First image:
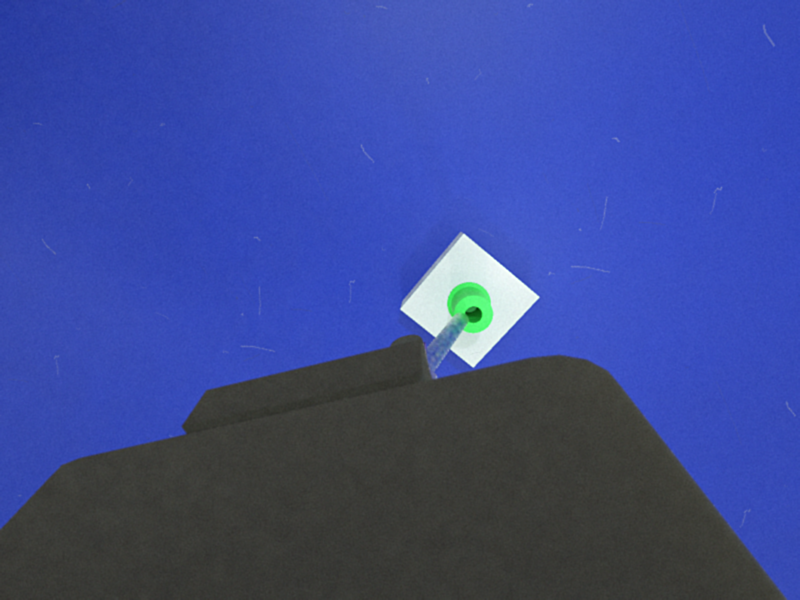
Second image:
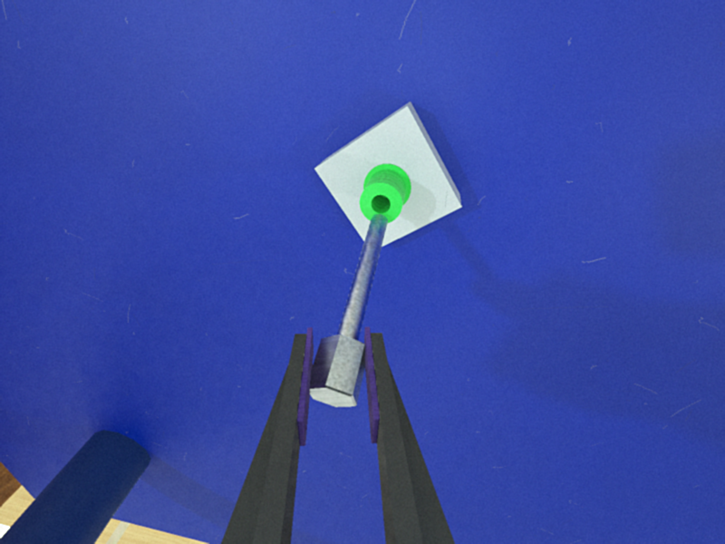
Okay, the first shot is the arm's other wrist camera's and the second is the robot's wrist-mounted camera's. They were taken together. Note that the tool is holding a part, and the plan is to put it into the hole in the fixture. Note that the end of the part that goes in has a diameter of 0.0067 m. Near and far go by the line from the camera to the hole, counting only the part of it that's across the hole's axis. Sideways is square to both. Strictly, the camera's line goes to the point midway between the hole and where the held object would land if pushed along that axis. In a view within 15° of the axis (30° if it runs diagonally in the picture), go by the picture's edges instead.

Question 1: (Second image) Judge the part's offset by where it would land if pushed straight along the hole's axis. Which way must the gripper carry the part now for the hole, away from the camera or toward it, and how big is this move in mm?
Toward the camera, 5.5 mm.

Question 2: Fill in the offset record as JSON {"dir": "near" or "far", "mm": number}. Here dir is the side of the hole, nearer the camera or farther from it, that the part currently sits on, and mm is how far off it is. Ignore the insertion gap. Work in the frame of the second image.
{"dir": "far", "mm": 5.5}

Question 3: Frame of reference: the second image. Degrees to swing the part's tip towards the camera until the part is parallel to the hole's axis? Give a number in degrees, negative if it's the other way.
-19
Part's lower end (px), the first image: (460,319)
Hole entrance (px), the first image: (473,314)
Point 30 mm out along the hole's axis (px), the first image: (483,337)
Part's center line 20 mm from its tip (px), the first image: (447,336)
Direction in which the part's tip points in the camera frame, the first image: [0.38, -0.27, 0.88]
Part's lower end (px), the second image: (379,220)
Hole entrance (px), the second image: (380,204)
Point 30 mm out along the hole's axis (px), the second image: (367,238)
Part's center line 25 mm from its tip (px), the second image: (366,269)
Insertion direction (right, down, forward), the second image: [0.18, -0.51, 0.84]
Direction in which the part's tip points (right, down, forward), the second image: [0.21, -0.76, 0.62]
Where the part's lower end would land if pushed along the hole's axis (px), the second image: (380,218)
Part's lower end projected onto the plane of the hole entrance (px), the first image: (460,318)
